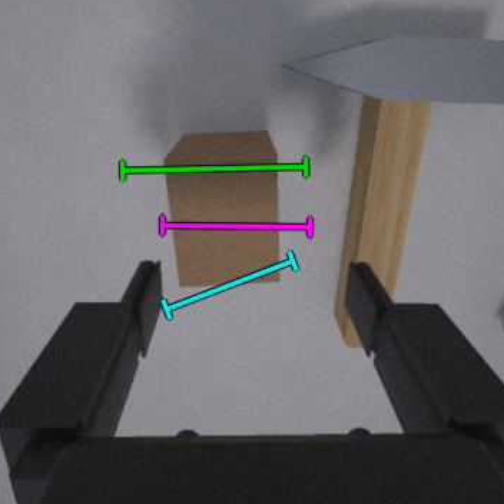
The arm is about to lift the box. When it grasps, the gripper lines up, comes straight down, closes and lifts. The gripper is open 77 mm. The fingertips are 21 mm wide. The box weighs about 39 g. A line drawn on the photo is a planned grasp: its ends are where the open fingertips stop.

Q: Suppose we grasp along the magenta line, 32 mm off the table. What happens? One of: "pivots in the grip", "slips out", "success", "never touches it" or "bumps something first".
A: success
